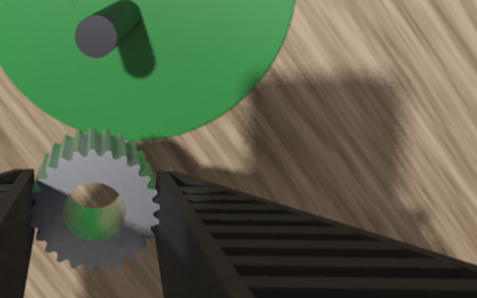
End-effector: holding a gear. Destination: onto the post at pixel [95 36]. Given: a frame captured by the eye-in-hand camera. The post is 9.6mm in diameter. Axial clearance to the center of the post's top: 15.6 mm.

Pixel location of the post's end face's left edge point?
(74, 36)
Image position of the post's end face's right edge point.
(116, 37)
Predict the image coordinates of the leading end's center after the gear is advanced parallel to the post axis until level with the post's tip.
(108, 158)
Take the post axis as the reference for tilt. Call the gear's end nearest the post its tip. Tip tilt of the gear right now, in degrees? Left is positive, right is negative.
+11°
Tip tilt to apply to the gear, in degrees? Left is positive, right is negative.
-11°
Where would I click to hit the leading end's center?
(94, 182)
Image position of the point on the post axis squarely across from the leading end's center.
(79, 48)
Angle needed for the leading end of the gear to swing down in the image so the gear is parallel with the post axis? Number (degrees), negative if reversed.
-2
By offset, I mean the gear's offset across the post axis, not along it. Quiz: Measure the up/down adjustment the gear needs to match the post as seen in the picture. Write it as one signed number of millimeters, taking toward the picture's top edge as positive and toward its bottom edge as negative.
+28.4 mm
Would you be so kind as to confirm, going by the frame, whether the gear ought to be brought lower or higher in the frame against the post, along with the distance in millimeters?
Higher, 28.4 mm
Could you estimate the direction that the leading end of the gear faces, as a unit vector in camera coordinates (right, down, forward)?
[0.01, -0.26, 0.97]
